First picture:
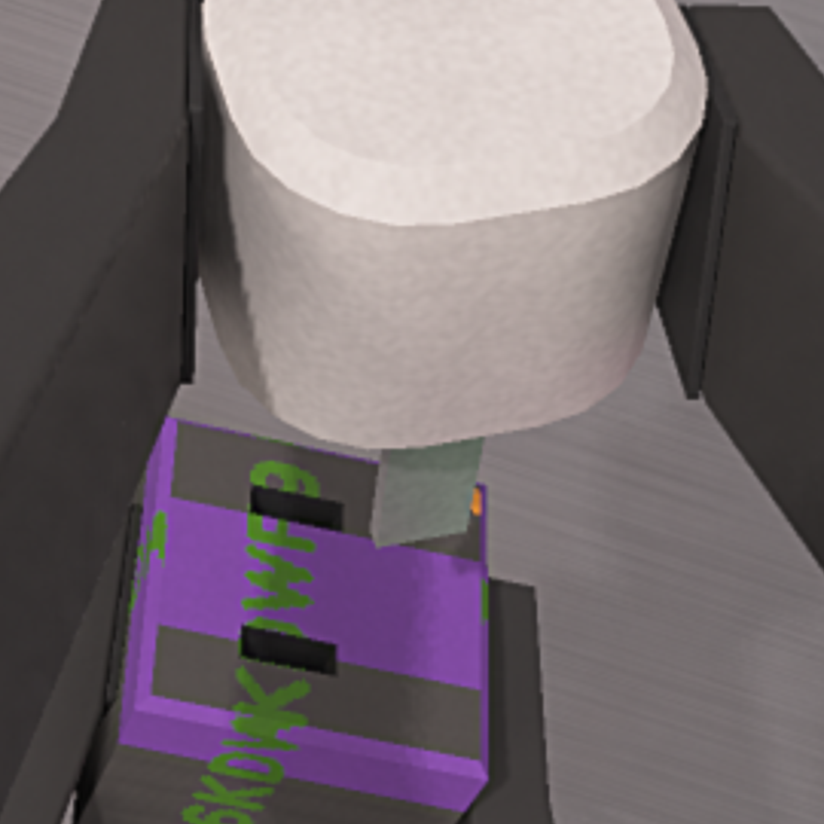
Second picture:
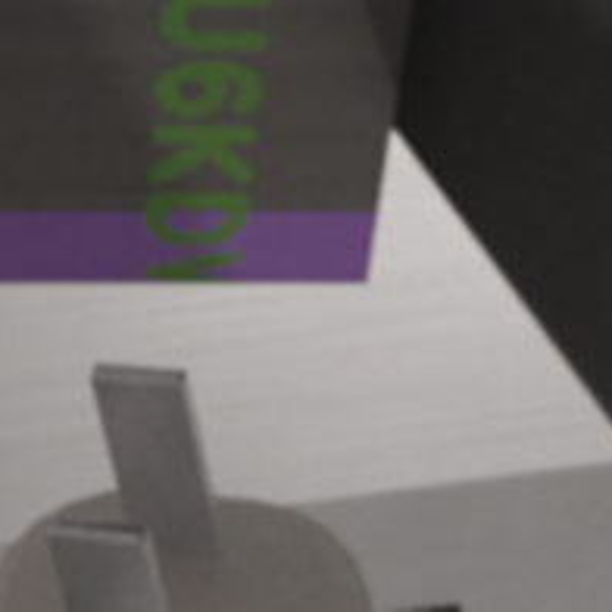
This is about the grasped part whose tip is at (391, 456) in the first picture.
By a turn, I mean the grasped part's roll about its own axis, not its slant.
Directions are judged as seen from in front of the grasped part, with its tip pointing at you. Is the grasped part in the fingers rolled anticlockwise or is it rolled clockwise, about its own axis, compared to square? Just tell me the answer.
clockwise
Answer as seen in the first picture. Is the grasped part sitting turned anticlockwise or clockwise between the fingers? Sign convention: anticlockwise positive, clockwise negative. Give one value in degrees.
+14
